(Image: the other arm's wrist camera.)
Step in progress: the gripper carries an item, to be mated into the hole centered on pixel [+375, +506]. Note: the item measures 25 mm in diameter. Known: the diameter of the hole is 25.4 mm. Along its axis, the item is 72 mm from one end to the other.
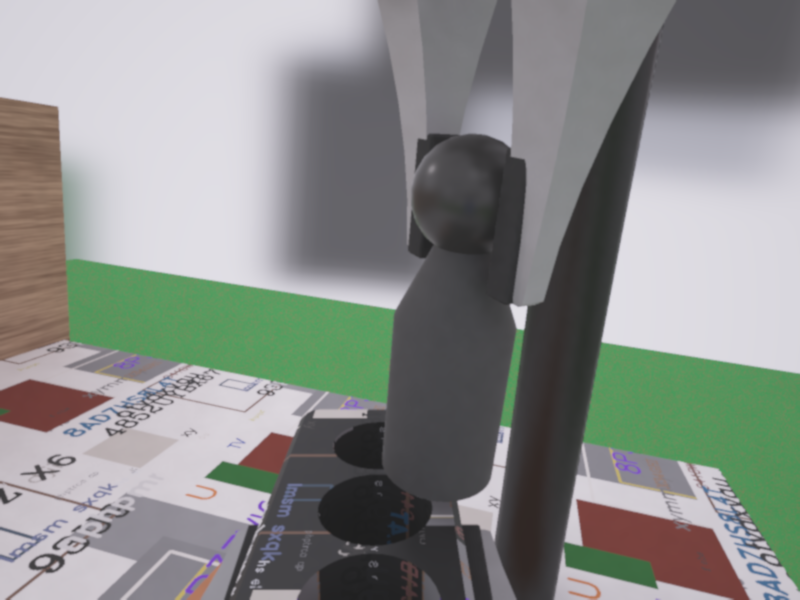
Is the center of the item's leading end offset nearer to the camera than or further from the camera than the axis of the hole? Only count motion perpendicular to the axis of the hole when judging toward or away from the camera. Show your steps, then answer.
Leading end at (436, 464), hole at (375, 506)
Gap along the axis ≈ 7.4 mm
Pushed straight in, it lands at (436, 492)
Its miss has a component of 13.9 px further from the camera
Scale that way ≈ 2.67 px/mm
Offset = 13.9 / 2.67 = 5.2 mm
=> Further
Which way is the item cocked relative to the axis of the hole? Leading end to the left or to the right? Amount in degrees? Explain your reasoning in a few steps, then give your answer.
Leading end at (436, 464)
50 mm back along its center line: (463, 253)
If it were straight, that would be at (440, 246)
The difference has a component of 20.0 px to the right
At about 5.0 px/mm, that's 20.0 / 5.0 = 4.0 mm
Its rear end leans asin(4.0 / 50) = 5° that way, so its leading end points to the left
=> 5° left
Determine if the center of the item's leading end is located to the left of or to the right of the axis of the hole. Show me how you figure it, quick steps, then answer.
Leading end at (436, 464), hole at (375, 506)
Gap along the axis ≈ 7.4 mm
Pushed straight in, it lands at (436, 492)
Its miss has a component of 60.7 px to the right
Scale that way ≈ 4.4 px/mm
Offset = 60.7 / 4.4 = 13.8 mm
=> Right
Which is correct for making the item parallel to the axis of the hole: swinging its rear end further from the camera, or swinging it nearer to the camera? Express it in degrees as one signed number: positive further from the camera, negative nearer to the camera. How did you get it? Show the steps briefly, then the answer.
If it were straight, the item would be seen about 59° from end-on
It's seen about 53° from end-on
Its rear end leans 59 - 53 = 6° nearer to the camera, so its leading end points further from the camera
=> 6
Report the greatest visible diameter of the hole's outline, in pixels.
114
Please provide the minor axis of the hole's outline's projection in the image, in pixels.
71
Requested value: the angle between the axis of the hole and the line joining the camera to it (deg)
55
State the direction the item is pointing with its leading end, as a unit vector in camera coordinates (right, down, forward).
[-0.08, 0.93, 0.35]
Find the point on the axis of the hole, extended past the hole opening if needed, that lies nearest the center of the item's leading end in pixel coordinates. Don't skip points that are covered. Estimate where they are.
(374, 476)
